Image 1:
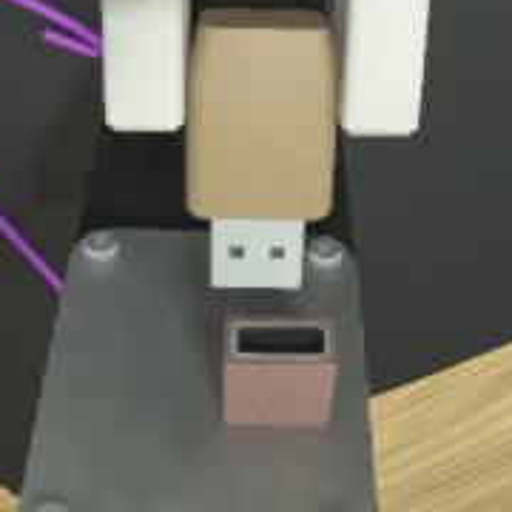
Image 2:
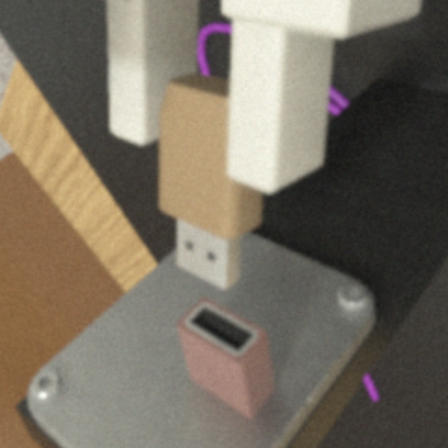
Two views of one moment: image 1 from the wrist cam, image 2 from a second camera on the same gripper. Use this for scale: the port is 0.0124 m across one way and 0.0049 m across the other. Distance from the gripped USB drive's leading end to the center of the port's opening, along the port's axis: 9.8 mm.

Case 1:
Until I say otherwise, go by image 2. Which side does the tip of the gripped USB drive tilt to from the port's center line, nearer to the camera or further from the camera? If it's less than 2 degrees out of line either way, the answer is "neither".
nearer

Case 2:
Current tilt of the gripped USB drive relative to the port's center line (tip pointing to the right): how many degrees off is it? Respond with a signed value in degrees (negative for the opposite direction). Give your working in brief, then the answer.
Tip at (207, 272)
30 mm back along its center line: (211, 122)
If it were straight, that would be at (179, 140)
The difference has a component of 35.6 px to the right
At about 5.93 px/mm, that's 35.6 / 5.93 = 6.0 mm
Its back end leans asin(6.0 / 30) = 12° that way, so its tip points to the left
=> -12

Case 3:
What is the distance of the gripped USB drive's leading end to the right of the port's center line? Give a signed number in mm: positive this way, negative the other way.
-0.4

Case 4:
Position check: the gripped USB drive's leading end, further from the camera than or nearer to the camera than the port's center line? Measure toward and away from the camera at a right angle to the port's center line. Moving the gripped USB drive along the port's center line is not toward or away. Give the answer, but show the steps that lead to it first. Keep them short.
Image 2: tip at (207, 272), port at (220, 328)
Image 1: tip at (255, 279), port at (280, 340)
Let g be the gap along the axis, d the offset away from image 2's camera, and s the offset to the right in image 2
s ≈ -0.4 mm
In image 2 it looks 10.1 mm out along the axis: 0.66 g + 0.75 d = 10.1
In image 1 it looks -4.1 mm across the axis (right is positive): -0.8 d + 0.6 s = -4.1
Solving: g = 9.8 mm, d = 4.8 mm
=> further

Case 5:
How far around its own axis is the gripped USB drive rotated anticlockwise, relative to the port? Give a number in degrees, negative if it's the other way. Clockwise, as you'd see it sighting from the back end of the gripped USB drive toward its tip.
0
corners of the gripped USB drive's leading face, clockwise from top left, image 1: (211, 269), (298, 271), (300, 289), (210, 287)
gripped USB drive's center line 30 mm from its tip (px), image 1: (262, 72)
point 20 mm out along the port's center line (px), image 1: (288, 244)
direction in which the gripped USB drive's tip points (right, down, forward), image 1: [-0.01, 0.95, 0.32]
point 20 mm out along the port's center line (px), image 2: (204, 249)
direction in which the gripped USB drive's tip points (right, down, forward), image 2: [-0.01, 0.95, 0.32]
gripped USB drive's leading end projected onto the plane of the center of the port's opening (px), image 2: (214, 309)
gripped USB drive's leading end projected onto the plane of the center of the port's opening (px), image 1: (253, 324)

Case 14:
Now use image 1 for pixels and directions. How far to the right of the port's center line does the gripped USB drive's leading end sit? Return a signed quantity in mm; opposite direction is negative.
-4.1
